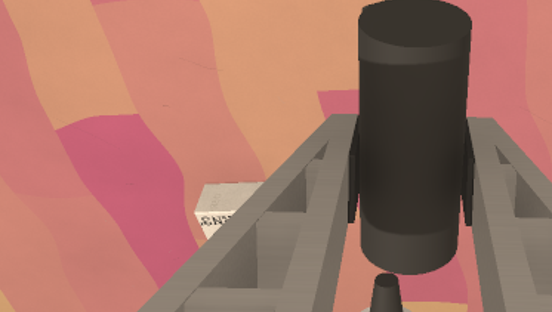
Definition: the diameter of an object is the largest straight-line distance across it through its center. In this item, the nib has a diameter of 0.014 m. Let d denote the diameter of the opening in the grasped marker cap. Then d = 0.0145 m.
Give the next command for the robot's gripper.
Tilt the grasped marker cap's rear end 3.5° to the far side, pivoting on its leading end. Move the grasped marker cap 3.8 mm left and 0.5 mm to the far side. Then push it straight on.
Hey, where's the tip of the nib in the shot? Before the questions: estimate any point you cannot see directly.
(386, 279)
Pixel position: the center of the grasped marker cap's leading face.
(409, 243)
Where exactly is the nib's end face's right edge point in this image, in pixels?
(398, 280)
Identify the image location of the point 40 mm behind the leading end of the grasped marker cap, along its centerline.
(414, 36)
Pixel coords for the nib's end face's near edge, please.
(386, 287)
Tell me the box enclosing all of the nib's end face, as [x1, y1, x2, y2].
[374, 272, 398, 287]
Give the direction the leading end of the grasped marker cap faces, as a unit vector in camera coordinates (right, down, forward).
[-0.03, 0.85, 0.53]
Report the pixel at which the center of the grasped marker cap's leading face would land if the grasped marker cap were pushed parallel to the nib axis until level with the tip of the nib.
(408, 282)
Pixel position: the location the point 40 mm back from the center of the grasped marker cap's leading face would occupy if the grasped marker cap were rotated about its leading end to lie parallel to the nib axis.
(413, 29)
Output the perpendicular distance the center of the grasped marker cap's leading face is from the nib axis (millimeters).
3.9 mm
